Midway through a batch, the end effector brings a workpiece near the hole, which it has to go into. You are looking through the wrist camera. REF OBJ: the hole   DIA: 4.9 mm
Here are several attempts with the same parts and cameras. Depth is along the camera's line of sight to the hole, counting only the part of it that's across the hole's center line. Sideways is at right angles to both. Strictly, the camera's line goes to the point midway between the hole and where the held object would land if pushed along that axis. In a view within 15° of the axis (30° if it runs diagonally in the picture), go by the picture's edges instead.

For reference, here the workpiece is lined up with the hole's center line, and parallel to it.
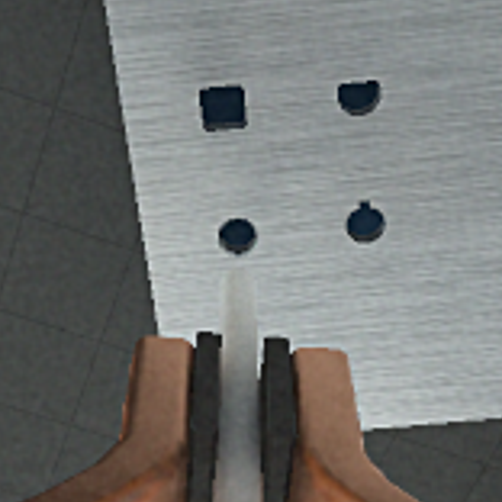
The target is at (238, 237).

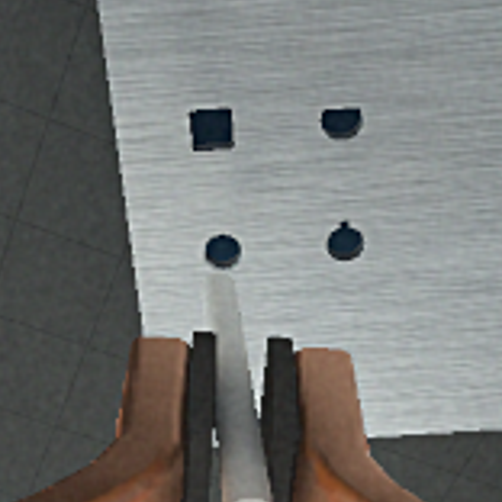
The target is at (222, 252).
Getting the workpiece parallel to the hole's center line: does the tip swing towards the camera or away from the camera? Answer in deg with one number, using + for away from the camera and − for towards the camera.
-1.5
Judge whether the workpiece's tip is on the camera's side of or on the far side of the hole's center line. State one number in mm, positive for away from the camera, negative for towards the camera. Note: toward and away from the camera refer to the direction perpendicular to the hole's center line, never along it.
-3.7
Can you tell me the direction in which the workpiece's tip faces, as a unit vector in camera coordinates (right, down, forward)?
[-0.07, -0.48, 0.87]
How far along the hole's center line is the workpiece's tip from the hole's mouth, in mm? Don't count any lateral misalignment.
17.7 mm

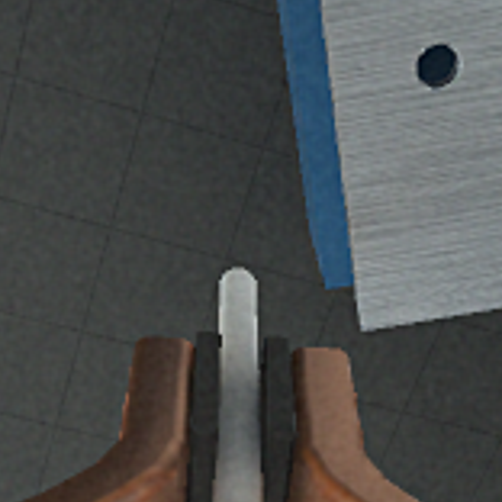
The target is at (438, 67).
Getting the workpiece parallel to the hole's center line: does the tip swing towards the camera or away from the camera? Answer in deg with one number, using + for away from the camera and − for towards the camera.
1.1
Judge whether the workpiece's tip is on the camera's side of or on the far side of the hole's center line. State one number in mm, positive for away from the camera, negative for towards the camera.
13.4
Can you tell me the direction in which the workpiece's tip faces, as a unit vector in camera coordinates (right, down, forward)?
[0.00, -0.51, 0.86]
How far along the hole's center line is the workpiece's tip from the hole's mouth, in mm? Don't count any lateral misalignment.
5.3 mm

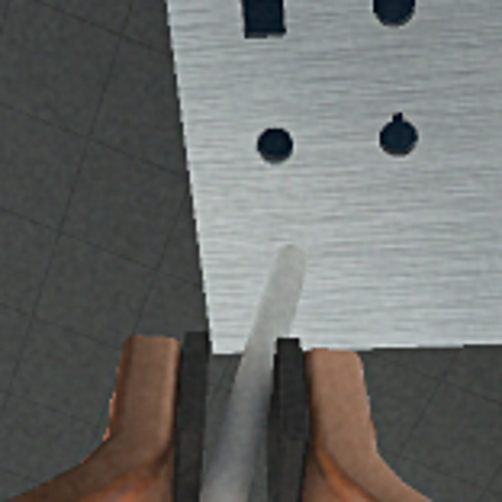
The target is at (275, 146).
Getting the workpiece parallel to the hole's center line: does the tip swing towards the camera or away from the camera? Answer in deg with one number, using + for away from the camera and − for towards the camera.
10.6
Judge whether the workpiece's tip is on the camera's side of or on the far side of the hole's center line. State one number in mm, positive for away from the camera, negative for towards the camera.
4.2
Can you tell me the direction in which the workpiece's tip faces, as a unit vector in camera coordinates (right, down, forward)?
[0.20, -0.63, 0.75]
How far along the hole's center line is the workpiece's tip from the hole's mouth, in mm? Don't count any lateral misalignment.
25.3 mm

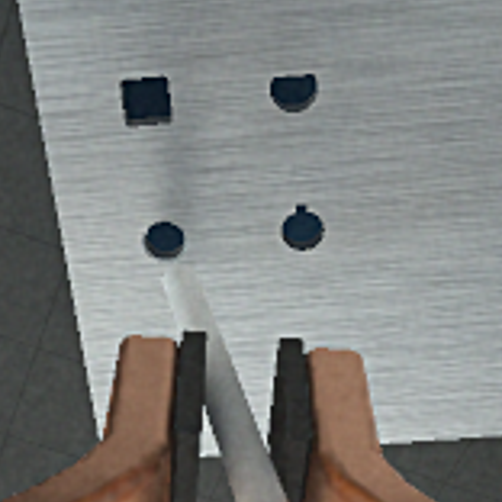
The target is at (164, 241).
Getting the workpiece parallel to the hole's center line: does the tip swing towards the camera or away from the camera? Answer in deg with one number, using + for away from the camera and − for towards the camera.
0.1
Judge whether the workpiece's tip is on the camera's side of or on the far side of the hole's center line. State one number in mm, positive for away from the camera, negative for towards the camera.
2.6
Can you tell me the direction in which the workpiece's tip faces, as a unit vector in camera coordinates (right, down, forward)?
[-0.22, -0.52, 0.83]
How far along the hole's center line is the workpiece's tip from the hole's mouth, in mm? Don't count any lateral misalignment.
4.1 mm
